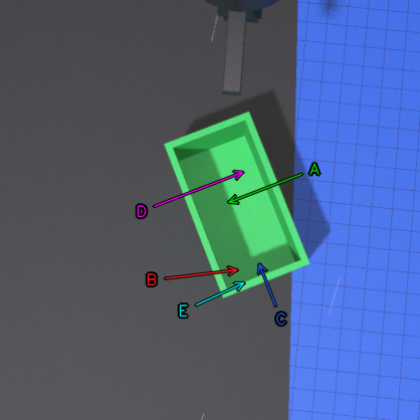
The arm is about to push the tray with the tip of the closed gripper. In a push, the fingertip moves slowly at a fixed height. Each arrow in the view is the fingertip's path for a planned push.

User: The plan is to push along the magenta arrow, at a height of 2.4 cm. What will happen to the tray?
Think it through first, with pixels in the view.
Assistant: The push goes from (154, 206) to (242, 172).
In the view, it goes mostly right.
The center of mass is at (236, 208).
The push's line passes above the center of mass.
Pushing right, above the center of mass, turns it clockwise.
Answer: It slides, and turns clockwise by about 40° (seen from above).
